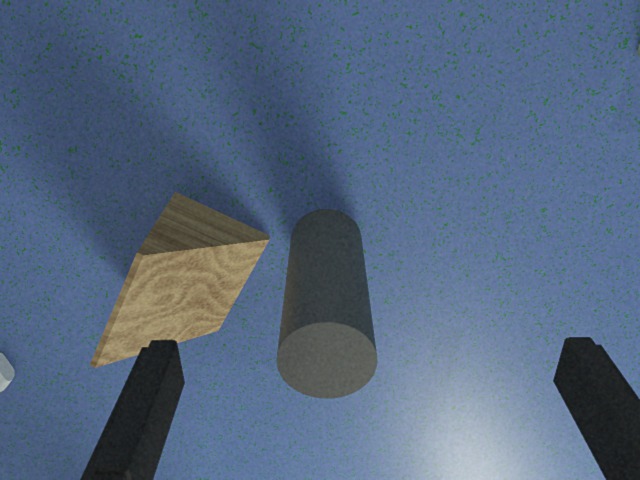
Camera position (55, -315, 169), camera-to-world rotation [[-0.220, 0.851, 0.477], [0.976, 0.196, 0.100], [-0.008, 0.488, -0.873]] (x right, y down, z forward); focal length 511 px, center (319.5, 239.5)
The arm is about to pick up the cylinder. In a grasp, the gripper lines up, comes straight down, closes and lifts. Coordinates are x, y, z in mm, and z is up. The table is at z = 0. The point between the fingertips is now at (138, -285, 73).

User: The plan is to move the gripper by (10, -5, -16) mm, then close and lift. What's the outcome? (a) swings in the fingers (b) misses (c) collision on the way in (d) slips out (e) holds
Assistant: e

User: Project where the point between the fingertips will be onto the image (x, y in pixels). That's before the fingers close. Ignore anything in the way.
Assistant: (336, 344)
